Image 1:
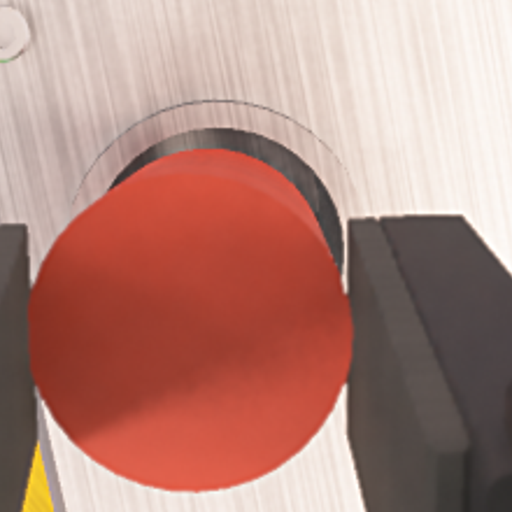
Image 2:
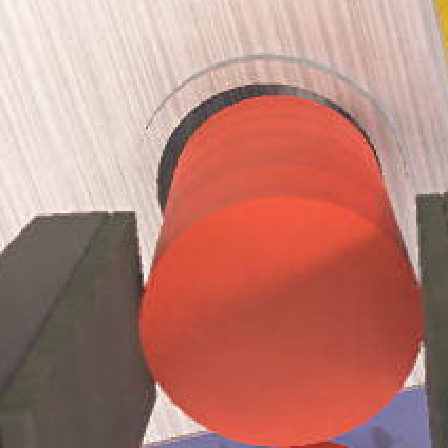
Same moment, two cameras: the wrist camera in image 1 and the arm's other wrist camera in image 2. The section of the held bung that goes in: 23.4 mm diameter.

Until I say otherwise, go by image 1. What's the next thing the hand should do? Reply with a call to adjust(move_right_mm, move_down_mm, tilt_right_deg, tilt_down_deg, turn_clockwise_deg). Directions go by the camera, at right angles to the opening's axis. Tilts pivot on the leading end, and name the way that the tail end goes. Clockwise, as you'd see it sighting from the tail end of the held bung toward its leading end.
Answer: adjust(0.9, -0.6, 4, 0, 0)
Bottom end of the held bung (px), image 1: [208, 264]
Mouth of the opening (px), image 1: [217, 254]
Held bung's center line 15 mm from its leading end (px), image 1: [199, 296]
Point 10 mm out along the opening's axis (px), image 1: [219, 274]
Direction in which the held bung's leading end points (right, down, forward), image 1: [0.06, -0.16, 0.98]
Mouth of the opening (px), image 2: [271, 190]
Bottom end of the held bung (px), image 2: [278, 194]
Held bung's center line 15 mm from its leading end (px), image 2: [280, 255]
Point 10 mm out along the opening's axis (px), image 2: [265, 229]
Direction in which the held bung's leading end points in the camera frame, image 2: [-0.11, -0.43, 0.90]
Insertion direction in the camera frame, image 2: [-0.04, -0.43, 0.90]
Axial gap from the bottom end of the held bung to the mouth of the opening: 2.4 mm
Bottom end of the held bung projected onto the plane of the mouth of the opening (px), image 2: [279, 185]
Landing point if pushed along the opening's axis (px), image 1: [207, 260]
